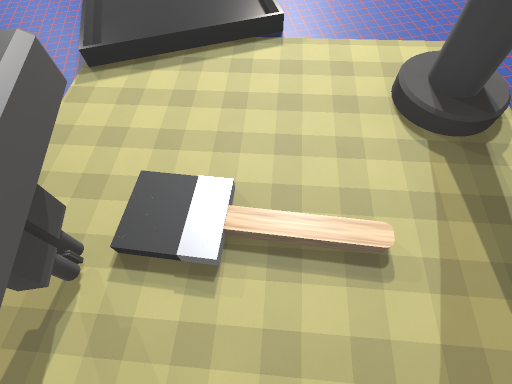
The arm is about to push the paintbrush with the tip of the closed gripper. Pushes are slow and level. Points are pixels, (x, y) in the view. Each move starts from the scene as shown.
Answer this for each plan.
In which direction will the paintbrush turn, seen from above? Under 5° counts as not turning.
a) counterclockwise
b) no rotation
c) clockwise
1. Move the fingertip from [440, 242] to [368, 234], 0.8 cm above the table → b
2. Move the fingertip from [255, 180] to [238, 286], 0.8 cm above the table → c
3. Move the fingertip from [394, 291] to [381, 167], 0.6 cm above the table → a
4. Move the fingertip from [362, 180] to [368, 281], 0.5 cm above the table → c
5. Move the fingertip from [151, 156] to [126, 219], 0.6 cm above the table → a
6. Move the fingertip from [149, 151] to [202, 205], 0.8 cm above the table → a
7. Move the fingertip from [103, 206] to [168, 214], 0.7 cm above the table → b
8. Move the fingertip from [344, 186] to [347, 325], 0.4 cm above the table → c
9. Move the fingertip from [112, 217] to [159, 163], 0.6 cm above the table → c
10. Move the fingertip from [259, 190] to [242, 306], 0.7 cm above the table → c
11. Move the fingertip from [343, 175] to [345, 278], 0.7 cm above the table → c
